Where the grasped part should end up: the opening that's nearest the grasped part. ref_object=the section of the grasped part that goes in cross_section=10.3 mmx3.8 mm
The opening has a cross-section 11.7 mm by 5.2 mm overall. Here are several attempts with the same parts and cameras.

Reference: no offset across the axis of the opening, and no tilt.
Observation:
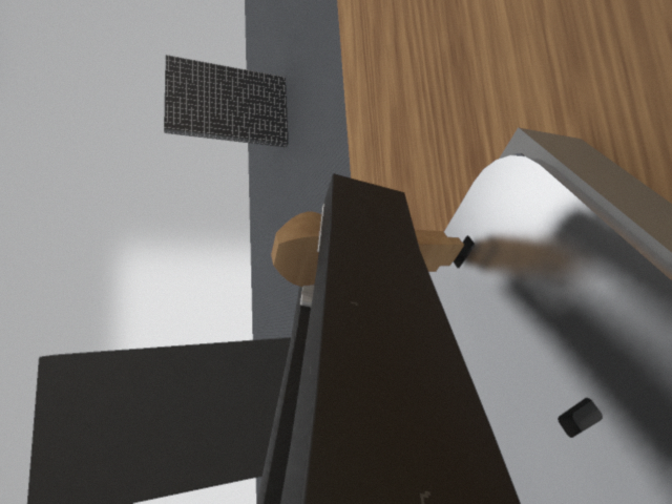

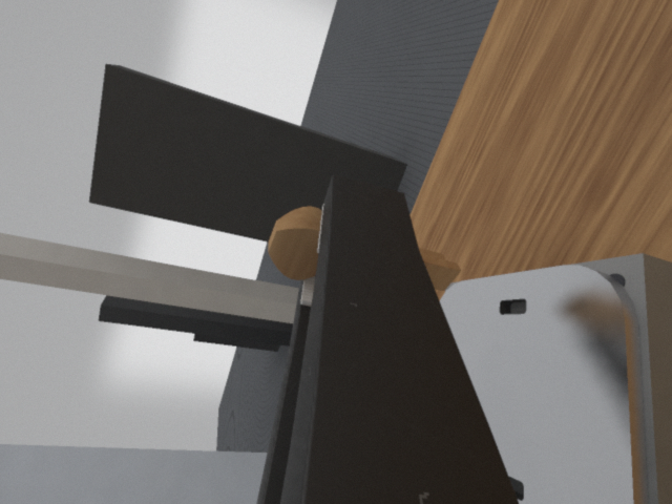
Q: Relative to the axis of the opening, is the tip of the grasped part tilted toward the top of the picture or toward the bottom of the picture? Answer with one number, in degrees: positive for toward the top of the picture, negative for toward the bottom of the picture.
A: 0
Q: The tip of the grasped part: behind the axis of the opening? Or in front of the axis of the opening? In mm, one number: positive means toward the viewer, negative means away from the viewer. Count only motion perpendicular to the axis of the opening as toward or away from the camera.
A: -0.9
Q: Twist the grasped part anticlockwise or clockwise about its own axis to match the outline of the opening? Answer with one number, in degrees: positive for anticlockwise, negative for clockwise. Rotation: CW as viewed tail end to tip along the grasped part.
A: -36

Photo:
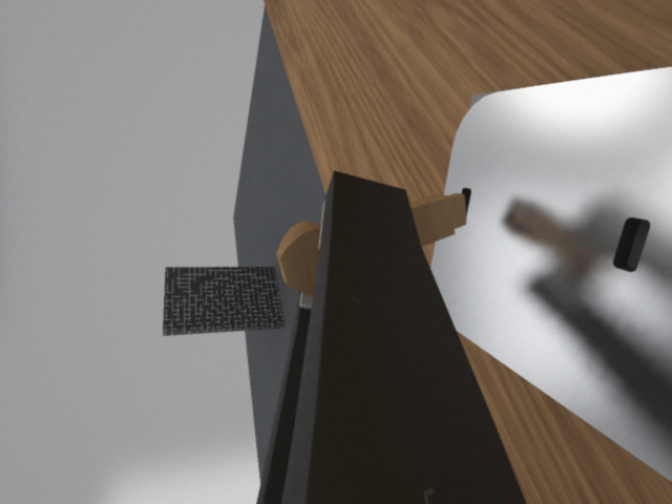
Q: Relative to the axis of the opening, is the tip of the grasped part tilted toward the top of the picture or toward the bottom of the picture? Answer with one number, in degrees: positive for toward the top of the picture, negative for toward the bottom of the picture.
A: 19
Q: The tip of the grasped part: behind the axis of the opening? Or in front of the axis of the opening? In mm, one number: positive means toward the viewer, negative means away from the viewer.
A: 11.1
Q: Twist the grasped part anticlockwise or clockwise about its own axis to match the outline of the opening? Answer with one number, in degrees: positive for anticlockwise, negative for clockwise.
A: 0
